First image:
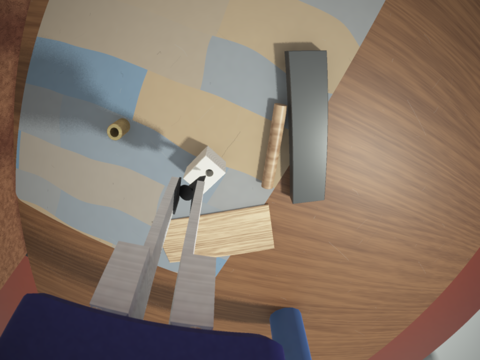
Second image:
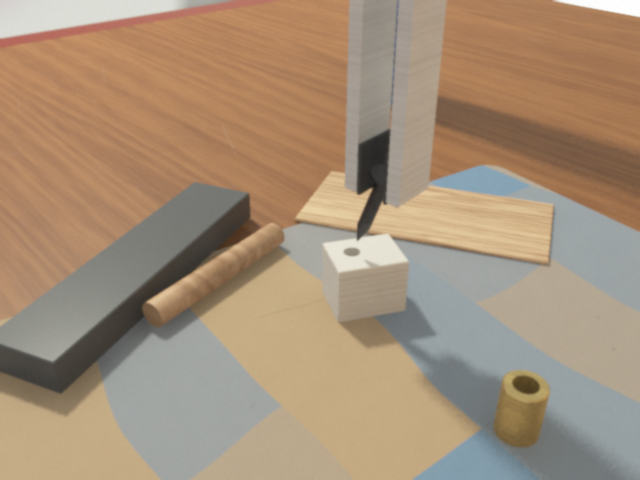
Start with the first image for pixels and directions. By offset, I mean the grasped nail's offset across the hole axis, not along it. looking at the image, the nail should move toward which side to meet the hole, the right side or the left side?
the right side
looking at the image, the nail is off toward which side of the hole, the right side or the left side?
the left side
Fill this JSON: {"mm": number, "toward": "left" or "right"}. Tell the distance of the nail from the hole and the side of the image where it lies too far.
{"mm": 2.7, "toward": "left"}
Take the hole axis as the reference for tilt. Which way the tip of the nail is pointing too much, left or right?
It points too much to the right.
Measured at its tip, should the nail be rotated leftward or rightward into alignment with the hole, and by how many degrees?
Leftward, 20.2°
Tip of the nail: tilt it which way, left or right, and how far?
20.2° to the left
